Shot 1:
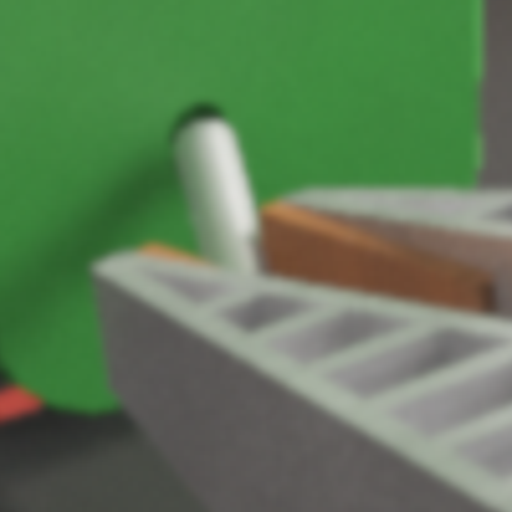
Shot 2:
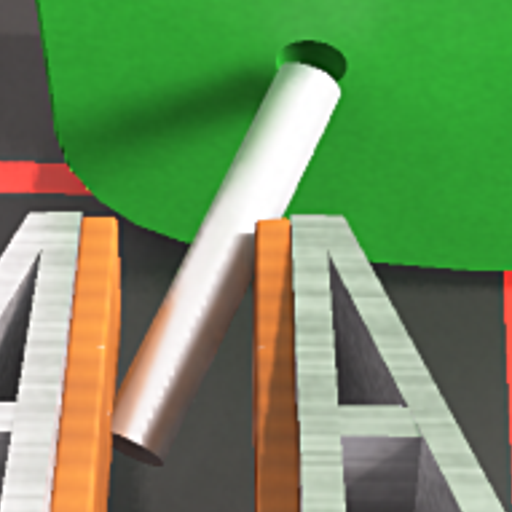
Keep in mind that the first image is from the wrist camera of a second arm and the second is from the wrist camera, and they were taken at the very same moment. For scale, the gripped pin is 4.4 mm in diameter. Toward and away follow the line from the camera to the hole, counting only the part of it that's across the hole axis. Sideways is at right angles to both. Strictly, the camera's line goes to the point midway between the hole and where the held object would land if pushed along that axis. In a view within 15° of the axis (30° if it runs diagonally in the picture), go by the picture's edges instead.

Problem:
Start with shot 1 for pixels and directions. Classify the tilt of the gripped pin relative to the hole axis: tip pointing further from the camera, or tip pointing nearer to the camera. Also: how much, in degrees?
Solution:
Further, 3°

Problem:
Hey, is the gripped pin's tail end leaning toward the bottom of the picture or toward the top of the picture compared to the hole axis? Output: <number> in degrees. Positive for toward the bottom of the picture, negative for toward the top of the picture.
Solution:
22

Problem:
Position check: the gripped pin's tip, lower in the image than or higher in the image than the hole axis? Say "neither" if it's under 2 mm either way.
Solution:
neither
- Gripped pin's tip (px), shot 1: (203, 144)
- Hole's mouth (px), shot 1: (197, 130)
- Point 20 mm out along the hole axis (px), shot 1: (335, 249)
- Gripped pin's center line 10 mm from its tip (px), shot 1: (227, 233)
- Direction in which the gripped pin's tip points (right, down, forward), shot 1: [-0.19, -0.64, 0.74]
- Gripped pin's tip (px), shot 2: (309, 82)
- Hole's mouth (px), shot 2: (311, 64)
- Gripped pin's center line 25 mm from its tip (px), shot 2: (143, 420)
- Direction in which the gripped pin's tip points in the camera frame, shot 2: [0.42, -0.81, 0.41]
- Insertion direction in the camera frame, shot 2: [0.12, -0.76, 0.64]
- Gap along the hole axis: 1.0 mm
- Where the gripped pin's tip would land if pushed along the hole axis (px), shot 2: (310, 71)
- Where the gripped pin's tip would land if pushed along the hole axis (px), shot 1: (197, 139)
